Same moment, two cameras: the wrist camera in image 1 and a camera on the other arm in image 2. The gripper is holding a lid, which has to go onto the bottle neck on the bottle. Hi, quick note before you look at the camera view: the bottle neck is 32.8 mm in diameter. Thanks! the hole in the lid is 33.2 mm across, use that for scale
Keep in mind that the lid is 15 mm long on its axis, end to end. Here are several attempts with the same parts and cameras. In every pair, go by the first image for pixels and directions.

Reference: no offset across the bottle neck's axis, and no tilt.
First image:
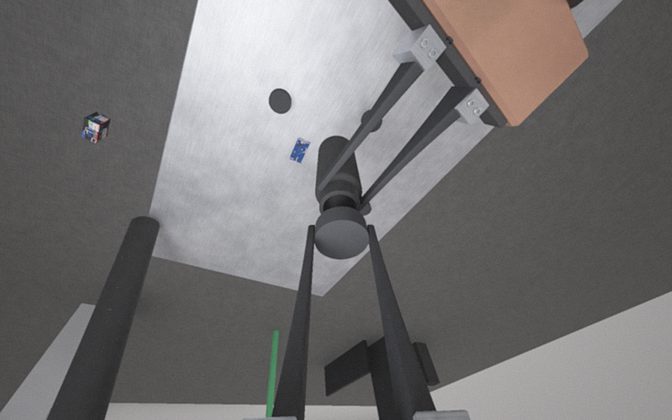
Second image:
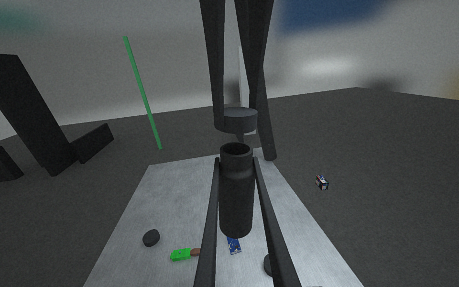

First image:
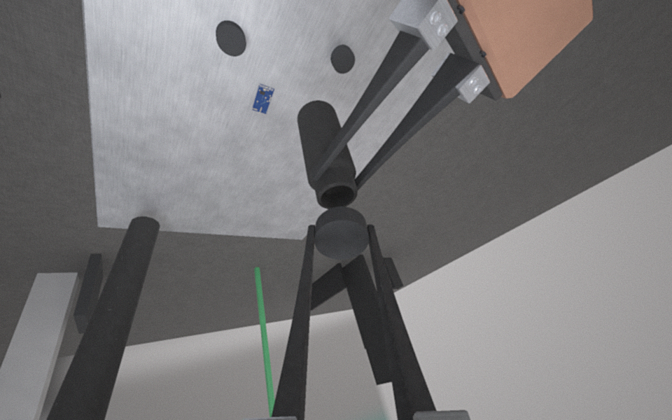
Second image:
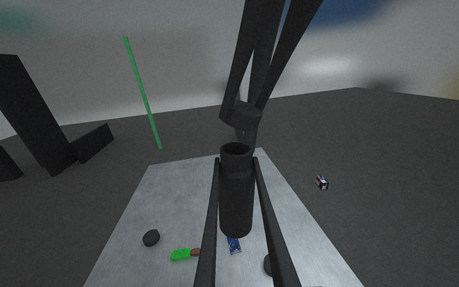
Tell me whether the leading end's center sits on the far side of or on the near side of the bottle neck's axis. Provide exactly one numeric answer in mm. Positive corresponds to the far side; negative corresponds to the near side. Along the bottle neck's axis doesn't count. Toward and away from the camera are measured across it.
0.4
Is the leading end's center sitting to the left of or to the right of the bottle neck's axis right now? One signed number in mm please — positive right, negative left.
-3.1
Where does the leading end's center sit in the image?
(340, 226)
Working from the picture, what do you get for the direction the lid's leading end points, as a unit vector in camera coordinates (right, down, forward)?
[-0.04, -0.61, 0.79]
